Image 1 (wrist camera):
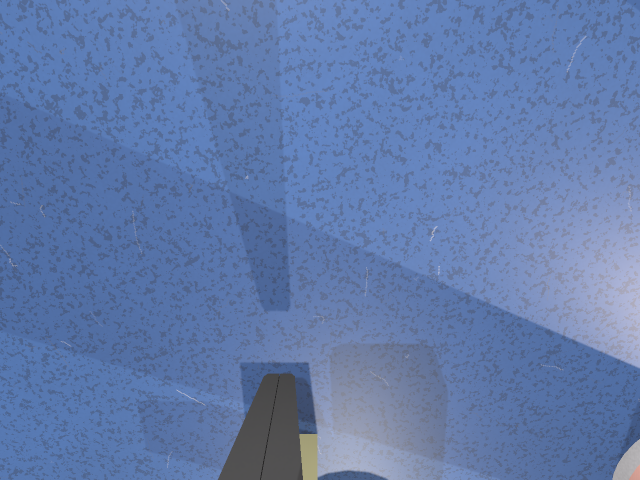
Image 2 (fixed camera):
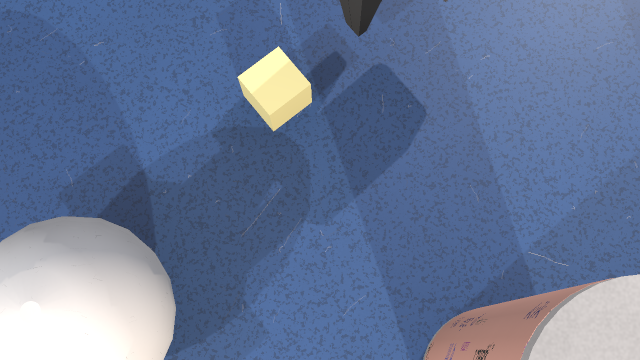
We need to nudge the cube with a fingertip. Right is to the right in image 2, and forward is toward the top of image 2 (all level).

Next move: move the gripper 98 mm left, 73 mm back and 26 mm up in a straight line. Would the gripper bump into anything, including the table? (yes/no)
yes
